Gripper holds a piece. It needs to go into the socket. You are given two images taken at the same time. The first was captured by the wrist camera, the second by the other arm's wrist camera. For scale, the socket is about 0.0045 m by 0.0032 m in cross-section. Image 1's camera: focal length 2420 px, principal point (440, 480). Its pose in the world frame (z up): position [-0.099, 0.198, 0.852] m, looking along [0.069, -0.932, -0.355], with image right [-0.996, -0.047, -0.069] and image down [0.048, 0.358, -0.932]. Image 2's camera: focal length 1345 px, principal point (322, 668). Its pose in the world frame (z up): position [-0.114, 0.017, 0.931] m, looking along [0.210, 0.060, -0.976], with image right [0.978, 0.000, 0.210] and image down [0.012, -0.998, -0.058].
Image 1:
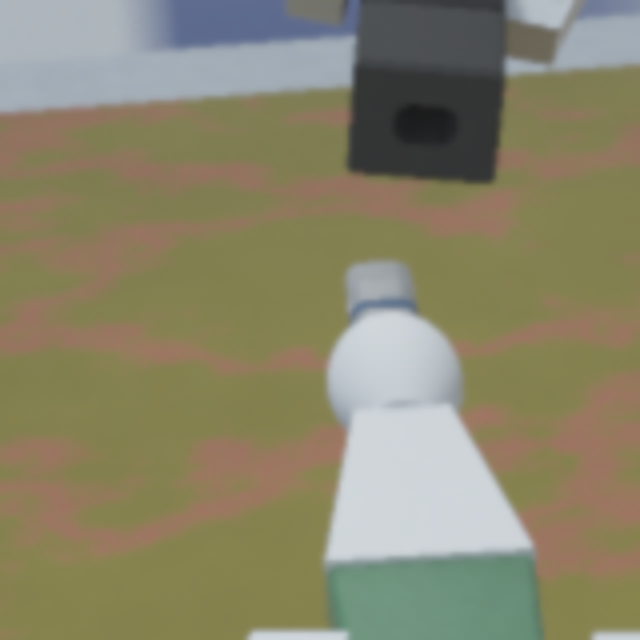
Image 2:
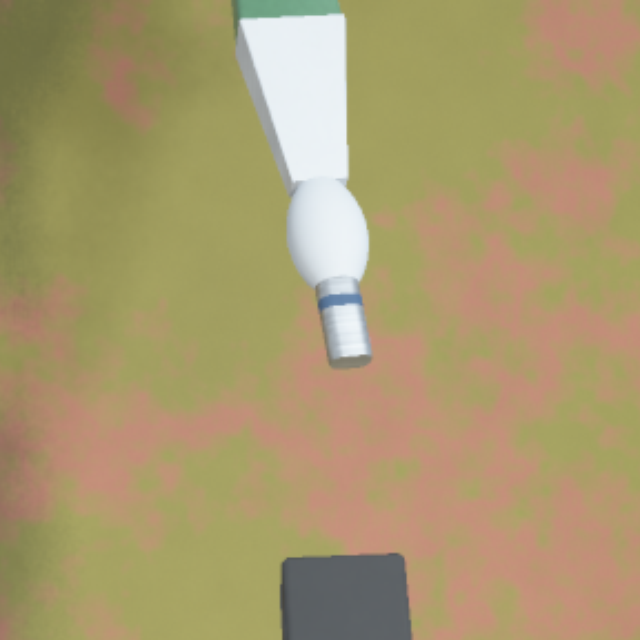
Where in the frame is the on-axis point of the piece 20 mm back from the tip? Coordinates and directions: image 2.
(315, 171)

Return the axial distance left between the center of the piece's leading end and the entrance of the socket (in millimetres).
21.2 mm

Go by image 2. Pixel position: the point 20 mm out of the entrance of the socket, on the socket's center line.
(325, 380)

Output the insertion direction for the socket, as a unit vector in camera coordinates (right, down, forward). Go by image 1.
[0.02, -0.62, 0.78]

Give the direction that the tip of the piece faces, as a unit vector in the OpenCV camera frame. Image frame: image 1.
[-0.10, -0.52, 0.85]

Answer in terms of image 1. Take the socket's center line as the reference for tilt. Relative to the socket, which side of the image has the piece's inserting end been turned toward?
Left

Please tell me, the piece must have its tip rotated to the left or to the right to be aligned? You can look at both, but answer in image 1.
To the right.

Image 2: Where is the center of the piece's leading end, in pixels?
(351, 362)

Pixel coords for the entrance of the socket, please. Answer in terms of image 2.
(340, 575)

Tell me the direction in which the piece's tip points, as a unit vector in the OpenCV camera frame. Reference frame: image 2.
[0.17, 0.96, -0.22]

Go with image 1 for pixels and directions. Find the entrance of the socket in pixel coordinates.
(425, 125)

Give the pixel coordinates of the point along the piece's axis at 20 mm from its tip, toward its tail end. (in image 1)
(405, 443)

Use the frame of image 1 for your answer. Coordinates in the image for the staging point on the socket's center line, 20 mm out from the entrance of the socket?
(415, 286)

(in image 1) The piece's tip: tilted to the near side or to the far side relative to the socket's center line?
far side

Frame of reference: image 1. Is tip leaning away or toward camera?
away

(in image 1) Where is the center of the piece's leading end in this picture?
(377, 281)

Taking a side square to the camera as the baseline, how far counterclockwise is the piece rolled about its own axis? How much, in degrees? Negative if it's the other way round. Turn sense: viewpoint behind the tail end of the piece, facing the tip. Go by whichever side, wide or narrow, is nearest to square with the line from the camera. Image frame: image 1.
-7.3

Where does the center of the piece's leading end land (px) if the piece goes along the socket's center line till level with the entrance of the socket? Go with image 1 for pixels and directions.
(391, 110)

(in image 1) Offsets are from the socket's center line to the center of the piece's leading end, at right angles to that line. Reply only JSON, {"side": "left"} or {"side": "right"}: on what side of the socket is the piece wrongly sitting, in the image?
{"side": "left"}

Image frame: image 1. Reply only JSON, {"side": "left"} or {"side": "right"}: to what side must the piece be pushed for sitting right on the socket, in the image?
{"side": "right"}

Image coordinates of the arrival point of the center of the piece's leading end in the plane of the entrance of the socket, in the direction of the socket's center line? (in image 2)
(368, 570)

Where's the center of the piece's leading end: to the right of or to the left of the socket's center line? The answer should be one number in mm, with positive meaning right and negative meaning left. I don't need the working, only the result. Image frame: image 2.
+2.5

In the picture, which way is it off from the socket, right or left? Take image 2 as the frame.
right
